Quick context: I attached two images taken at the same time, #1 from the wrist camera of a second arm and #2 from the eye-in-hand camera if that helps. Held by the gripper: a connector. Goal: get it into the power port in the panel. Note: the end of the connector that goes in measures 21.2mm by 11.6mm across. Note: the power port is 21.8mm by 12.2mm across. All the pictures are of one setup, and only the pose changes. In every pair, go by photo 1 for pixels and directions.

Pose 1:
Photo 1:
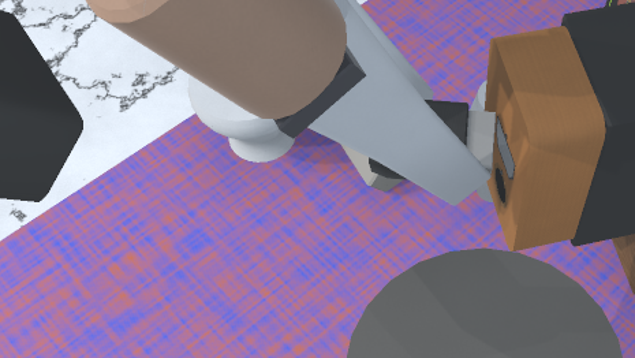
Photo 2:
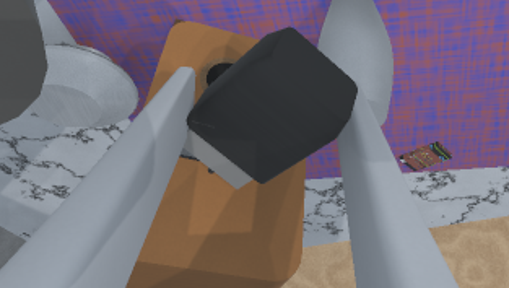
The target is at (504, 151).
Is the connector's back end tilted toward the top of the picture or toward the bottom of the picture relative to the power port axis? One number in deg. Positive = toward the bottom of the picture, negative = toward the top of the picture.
-15

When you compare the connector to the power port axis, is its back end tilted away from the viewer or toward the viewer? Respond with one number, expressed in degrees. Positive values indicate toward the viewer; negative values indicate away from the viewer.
-10

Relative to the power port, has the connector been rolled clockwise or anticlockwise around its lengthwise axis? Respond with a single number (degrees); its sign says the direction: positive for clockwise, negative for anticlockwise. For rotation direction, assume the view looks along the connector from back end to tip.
17

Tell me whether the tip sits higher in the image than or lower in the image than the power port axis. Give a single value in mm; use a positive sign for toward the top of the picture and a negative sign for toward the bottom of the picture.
2.7

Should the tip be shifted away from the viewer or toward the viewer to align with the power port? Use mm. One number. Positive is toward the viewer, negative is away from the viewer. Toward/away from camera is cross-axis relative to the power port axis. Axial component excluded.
-4.9
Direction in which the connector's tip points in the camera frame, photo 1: [1.00, 0.07, 0.01]
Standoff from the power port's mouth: 5.1 mm

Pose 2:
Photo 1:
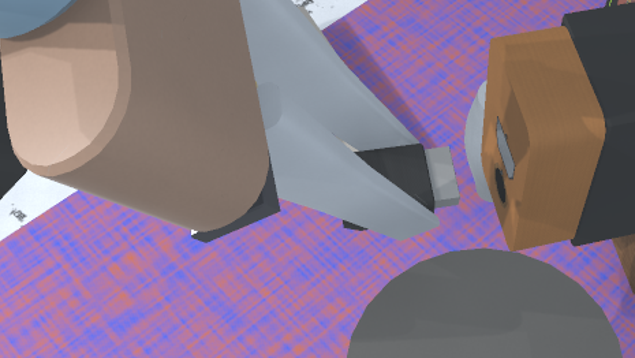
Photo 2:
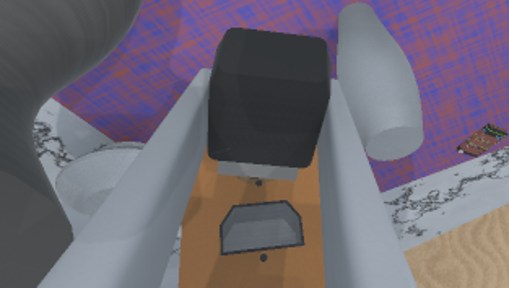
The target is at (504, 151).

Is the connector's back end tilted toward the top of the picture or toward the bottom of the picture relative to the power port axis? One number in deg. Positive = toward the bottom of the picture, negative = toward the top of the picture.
-3

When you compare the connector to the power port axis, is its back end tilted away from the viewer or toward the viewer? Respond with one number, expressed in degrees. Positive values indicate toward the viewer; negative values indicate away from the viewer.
0

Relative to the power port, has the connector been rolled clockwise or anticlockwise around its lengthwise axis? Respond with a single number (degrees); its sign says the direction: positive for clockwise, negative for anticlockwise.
10

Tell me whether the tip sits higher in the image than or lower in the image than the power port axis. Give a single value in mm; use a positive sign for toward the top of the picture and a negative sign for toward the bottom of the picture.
-6.1

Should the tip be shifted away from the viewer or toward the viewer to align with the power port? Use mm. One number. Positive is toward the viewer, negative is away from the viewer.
7.4
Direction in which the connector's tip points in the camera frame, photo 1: [0.98, -0.16, 0.15]
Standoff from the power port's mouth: 19.7 mm
